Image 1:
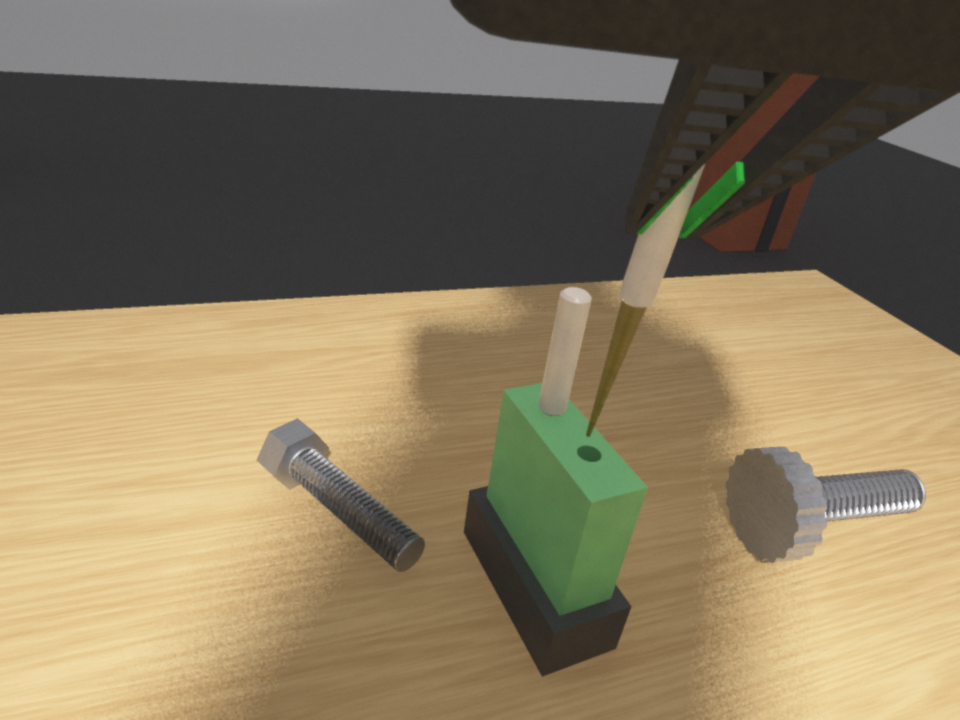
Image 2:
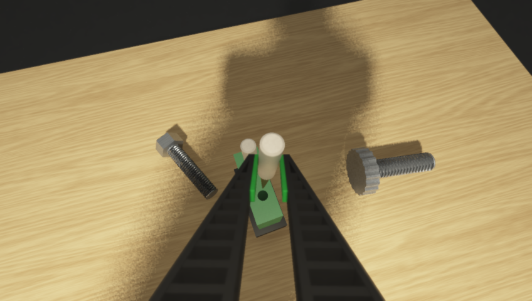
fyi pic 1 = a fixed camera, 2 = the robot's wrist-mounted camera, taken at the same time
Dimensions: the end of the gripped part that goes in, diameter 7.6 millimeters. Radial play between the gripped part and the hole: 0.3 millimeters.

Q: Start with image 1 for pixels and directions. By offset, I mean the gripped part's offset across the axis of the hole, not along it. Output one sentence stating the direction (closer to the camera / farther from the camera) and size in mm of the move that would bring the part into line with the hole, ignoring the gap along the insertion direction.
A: Move it 5.2 mm closer to the camera.
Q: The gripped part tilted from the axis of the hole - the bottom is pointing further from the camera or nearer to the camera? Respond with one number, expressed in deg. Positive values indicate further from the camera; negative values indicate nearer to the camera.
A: 1
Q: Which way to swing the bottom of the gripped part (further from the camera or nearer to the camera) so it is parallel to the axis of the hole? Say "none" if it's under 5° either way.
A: none
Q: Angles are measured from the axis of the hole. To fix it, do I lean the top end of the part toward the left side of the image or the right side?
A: Left side
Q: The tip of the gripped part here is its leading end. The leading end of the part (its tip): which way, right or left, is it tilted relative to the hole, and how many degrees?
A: Left, 4°
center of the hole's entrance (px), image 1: (589, 453)
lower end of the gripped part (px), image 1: (588, 435)
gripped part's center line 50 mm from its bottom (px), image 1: (633, 304)
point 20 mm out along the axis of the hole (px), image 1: (602, 404)
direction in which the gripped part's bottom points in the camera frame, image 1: [-0.17, 0.81, 0.56]
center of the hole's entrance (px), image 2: (262, 195)
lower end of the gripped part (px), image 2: (262, 187)
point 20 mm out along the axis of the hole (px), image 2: (262, 190)
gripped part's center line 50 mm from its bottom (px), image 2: (266, 172)
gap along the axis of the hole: 3.1 mm
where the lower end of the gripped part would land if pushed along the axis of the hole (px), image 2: (263, 188)
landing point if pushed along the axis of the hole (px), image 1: (586, 442)
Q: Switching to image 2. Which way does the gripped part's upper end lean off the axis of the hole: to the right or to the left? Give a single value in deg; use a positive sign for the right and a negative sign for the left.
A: 3
